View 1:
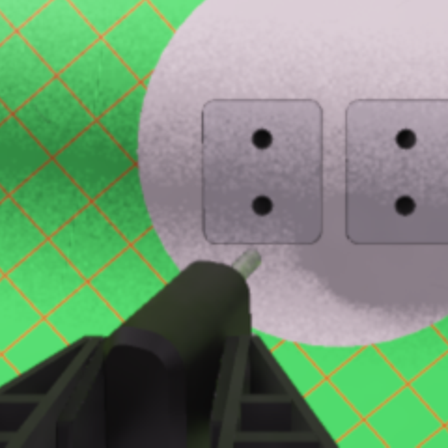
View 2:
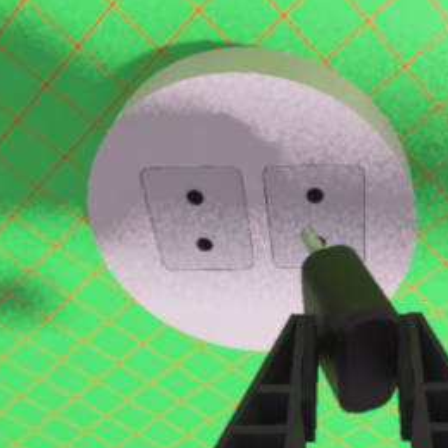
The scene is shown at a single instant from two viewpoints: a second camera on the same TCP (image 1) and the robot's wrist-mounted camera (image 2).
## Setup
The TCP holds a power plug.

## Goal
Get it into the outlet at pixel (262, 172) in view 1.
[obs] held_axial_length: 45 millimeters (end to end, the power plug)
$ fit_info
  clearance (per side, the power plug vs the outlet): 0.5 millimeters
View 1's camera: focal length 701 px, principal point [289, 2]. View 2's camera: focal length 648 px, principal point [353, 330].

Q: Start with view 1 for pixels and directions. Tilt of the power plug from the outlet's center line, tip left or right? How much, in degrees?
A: 21° right
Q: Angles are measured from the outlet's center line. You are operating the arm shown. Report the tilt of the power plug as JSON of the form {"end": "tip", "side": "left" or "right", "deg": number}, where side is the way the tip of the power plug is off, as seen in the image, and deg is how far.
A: {"end": "tip", "side": "right", "deg": 21}
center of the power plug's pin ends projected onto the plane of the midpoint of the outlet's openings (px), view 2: [315, 183]
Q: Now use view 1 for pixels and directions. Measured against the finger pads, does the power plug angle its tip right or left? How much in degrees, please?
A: 21° right
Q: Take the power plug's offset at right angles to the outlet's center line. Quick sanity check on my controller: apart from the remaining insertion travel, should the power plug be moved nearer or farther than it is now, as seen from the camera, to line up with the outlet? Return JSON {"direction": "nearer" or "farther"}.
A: {"direction": "nearer"}
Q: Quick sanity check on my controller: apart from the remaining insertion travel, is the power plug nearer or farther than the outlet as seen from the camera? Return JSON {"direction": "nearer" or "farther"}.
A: {"direction": "farther"}
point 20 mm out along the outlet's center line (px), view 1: [259, 197]
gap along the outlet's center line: 43.5 mm
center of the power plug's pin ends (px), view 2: [309, 262]
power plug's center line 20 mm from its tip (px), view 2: [333, 304]
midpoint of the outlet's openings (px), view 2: [316, 220]
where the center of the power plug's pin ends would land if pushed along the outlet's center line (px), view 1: [261, 222]
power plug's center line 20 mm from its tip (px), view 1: [211, 348]
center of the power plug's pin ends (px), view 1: [253, 299]
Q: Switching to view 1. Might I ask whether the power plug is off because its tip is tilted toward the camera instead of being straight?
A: Yes
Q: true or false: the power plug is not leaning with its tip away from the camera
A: true
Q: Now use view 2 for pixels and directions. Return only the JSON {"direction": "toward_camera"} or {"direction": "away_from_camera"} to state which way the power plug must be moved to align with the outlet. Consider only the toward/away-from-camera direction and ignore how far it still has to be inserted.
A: {"direction": "away_from_camera"}
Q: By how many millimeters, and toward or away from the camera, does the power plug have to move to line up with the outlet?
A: 14.2 mm away from the camera.
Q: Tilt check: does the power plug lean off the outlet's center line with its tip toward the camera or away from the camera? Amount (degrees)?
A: 3° away
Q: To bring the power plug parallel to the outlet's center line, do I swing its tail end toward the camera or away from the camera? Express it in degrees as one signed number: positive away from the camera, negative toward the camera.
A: 3
